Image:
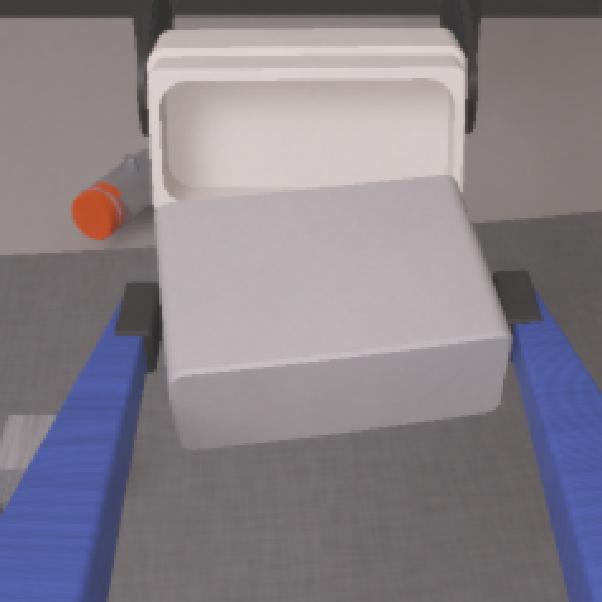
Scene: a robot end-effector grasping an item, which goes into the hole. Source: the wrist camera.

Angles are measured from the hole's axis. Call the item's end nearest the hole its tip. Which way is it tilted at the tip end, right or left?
left
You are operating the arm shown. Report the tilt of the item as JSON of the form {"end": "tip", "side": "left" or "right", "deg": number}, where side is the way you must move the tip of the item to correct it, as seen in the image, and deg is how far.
{"end": "tip", "side": "right", "deg": 8}
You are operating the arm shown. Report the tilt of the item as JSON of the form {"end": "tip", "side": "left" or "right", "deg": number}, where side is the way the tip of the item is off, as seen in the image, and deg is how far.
{"end": "tip", "side": "left", "deg": 8}
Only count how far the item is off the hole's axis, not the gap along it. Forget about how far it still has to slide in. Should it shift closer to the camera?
Yes
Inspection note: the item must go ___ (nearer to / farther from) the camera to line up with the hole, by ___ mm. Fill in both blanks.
Nearer to, 5.7 mm
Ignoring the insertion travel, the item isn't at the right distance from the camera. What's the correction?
Bring it closer to the camera.
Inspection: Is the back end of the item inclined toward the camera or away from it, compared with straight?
The back end is inclined 22° away from the camera.
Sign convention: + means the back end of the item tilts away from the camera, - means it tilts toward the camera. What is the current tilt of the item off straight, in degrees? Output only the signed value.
+22
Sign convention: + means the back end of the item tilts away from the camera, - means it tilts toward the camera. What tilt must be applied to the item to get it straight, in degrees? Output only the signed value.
-22
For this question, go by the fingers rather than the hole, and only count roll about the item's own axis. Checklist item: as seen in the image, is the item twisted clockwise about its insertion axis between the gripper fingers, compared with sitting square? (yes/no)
Yes
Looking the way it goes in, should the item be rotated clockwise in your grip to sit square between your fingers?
No
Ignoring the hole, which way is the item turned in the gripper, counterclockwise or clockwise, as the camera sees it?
It's turned clockwise in the gripper.
